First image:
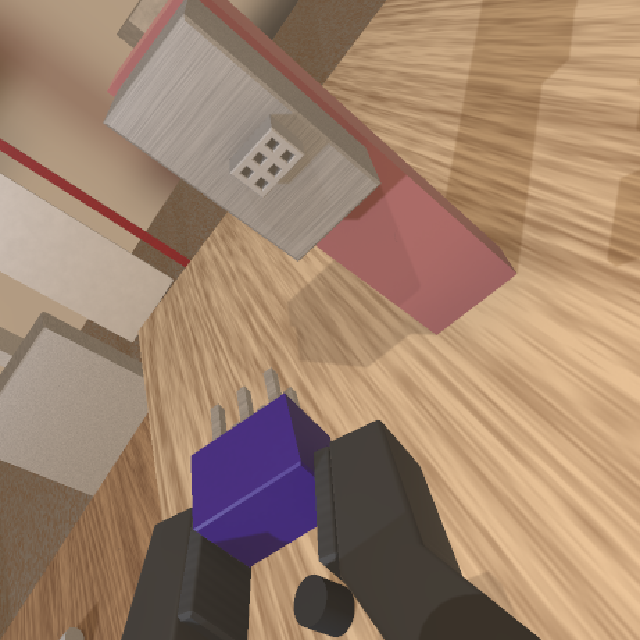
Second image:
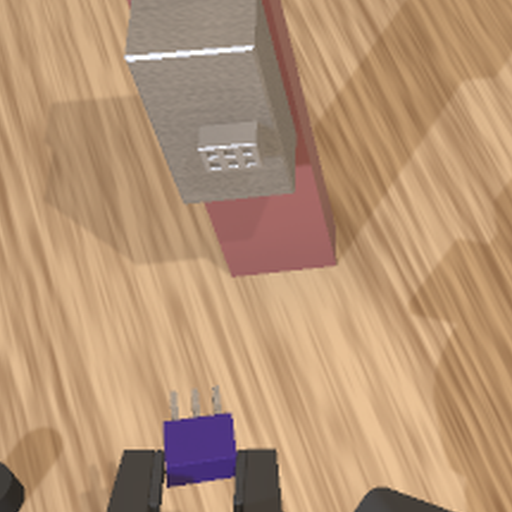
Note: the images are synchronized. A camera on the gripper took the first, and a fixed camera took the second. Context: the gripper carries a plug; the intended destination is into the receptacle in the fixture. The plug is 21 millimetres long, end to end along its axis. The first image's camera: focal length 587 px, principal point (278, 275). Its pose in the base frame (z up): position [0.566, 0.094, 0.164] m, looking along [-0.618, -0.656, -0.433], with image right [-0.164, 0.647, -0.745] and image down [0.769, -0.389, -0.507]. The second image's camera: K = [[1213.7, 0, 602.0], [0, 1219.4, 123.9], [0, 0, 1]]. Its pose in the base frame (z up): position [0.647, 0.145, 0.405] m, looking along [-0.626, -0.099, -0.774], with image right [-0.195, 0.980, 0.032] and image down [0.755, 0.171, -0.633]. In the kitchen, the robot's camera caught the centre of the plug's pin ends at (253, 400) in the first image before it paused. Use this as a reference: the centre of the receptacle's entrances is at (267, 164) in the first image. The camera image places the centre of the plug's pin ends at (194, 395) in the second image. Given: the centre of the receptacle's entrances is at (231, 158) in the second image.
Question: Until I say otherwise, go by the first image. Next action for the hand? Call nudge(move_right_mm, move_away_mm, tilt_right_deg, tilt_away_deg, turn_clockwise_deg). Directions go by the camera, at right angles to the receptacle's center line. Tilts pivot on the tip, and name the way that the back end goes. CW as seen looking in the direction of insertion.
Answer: nudge(6.0, -1.5, -5, 6, -13)
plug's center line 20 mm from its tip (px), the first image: (272, 509)
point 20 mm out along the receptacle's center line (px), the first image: (271, 202)
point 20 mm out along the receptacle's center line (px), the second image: (228, 213)
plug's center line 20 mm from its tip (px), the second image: (201, 467)
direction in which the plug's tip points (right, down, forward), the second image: [-0.28, -0.74, 0.60]
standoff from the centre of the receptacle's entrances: 78.2 mm
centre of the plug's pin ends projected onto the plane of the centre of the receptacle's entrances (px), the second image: (210, 153)
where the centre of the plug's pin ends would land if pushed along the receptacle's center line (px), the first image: (244, 171)

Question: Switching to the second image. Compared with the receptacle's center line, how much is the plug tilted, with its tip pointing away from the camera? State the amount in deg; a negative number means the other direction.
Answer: 2

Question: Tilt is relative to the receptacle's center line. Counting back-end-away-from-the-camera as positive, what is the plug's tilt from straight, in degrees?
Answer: -2 degrees
